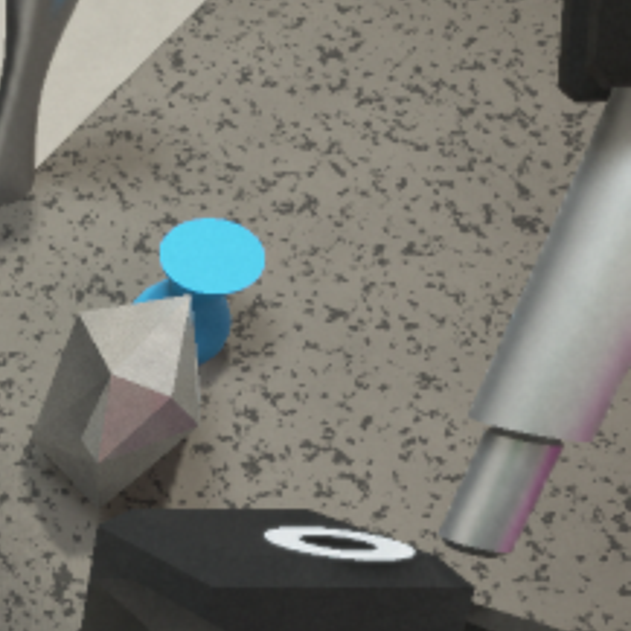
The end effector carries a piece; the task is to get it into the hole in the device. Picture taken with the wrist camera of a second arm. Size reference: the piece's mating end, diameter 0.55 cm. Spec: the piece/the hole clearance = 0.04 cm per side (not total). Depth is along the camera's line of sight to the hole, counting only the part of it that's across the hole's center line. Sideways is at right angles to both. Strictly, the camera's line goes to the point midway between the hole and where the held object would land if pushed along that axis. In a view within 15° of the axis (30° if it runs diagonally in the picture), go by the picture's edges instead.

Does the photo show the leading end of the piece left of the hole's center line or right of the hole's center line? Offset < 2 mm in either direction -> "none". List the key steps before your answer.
Tip at [470, 550], hole at [337, 543]
Gap along the axis ≈ 0.8 mm
Pushed straight in, it lands at [468, 559]
Its miss has a component of 131.8 px right
Scale that way ≈ 13.55 px/mm
Offset = 131.8 / 13.55 = 9.7 mm
Answer: right
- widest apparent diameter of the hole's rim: 80 px
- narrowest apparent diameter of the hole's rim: 14 px
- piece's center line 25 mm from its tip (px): [610, 254]
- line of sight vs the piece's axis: 79 degrees
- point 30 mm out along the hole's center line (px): [418, 197]
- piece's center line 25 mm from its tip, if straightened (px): [553, 250]
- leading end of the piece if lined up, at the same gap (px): [339, 534]
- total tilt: 8 degrees
